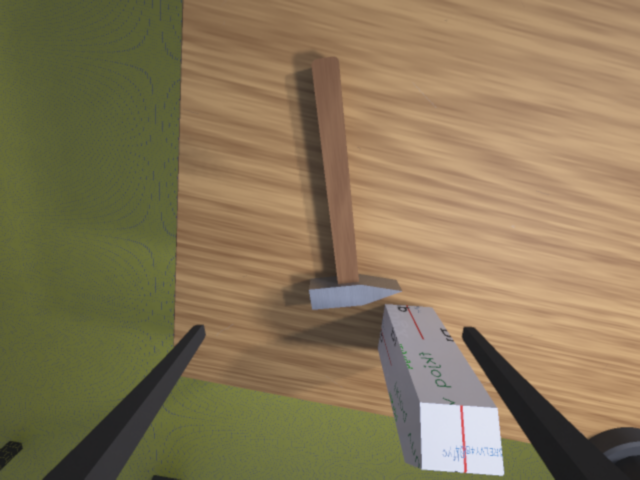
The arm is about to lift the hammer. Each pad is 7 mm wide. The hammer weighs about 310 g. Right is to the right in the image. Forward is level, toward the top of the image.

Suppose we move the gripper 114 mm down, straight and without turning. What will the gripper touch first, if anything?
Nothing
